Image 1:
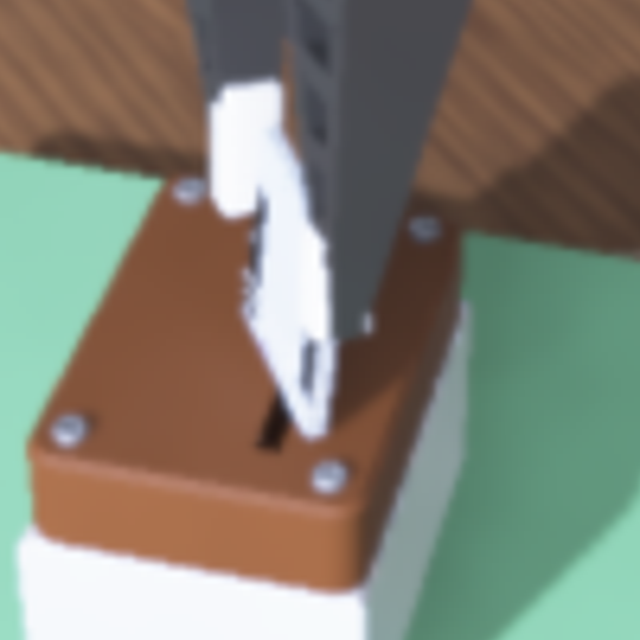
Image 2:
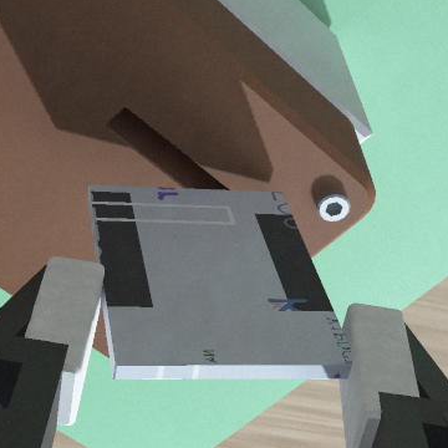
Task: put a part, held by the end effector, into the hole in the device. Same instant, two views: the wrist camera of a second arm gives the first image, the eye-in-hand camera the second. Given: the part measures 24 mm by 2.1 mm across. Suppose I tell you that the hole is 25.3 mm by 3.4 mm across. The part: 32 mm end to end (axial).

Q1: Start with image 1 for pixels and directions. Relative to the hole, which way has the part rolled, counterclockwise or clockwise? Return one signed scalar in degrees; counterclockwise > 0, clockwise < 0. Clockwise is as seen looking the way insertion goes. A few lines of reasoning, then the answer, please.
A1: Across its leading end, its midline runs from [275, 373] to [290, 370]
Matched to the hole, that would run from [274, 370] to [290, 374]
So it's rolled about 36° counterclockwise
=> +36

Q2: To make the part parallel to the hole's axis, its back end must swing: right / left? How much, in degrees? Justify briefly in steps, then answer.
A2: Leading end at [282, 372]
30 mm back along its center line: [301, 200]
If it were straight, that would be at [280, 187]
The difference has a component of 21.1 px right
At about 8.21 px/mm, that's 21.1 / 8.21 = 2.6 mm
Its back end leans asin(2.6 / 30) = 5° that way, so its leading end points left
=> Left, 5°

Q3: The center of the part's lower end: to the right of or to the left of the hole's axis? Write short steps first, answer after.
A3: Leading end at [282, 372], hole at [292, 386]
Gap along the axis ≈ 2.3 mm
Pushed straight in, it lands at [282, 385]
Its miss has a component of 10.2 px left
Scale that way ≈ 7.68 px/mm
Offset = 10.2 / 7.68 = 1.3 mm
=> Left

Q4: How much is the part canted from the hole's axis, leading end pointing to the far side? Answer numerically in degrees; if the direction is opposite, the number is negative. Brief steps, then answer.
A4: If it were straight, the part would be seen about 49° from end-on
It's seen about 45° from end-on
Its back end leans 49 - 45 = 4° to the near side, so its leading end points to the far side
=> +4
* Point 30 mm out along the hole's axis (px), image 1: [291, 203]
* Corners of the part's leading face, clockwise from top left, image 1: [243, 311], [258, 308], [322, 435], [307, 438]
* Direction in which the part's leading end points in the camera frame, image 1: [-0.14, 0.69, 0.71]
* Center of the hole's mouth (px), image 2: [191, 176]
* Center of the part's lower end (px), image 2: [186, 194]
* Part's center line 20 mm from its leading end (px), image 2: [215, 295]
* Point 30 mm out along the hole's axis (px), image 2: [207, 345]
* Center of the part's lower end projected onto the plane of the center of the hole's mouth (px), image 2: [185, 184]
